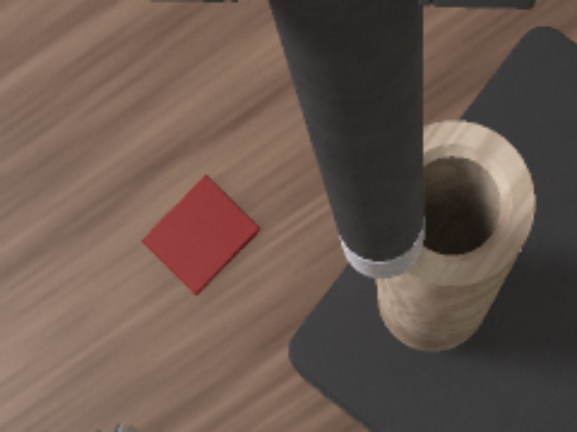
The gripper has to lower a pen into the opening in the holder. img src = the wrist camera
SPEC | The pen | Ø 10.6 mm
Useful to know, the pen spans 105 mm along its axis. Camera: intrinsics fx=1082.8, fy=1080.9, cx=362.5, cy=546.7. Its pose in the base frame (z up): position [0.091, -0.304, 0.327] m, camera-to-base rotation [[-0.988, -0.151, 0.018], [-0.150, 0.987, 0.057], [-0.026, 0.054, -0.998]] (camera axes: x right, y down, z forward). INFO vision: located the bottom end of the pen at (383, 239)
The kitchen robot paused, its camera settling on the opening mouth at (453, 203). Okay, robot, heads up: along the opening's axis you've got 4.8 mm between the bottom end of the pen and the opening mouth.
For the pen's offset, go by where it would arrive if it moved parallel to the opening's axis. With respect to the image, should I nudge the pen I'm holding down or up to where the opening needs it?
up

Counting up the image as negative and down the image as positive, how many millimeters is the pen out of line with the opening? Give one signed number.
+5.8 mm

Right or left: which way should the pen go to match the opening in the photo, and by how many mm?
Right, 9.4 mm

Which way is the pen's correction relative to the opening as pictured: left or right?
Right

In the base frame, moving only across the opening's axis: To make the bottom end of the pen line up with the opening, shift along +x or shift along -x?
-x

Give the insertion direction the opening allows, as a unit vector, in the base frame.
[0.00, 0.00, -1.00]

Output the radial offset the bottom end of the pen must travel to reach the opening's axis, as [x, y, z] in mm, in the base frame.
[-8.4, -7.2, 0.0]

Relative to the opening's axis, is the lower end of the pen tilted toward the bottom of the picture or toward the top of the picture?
down

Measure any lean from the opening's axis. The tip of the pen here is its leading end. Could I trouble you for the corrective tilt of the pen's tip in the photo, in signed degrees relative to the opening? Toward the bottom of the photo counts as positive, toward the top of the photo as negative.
-2°

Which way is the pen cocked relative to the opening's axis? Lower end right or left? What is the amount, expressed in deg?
right, 2°

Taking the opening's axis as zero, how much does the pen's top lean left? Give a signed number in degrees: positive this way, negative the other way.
2

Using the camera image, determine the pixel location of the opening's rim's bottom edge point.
(452, 253)

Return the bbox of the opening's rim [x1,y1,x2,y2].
[403, 153, 502, 253]

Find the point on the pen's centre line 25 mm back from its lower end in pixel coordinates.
(374, 179)

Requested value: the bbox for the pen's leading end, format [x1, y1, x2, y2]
[350, 206, 416, 272]

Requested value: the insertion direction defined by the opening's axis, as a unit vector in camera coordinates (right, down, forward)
[0.03, -0.05, 1.00]

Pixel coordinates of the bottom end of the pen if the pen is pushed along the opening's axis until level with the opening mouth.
(383, 248)

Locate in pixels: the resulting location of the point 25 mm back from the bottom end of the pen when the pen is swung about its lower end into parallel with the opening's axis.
(381, 186)

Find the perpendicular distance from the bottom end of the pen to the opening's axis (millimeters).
11.0 mm
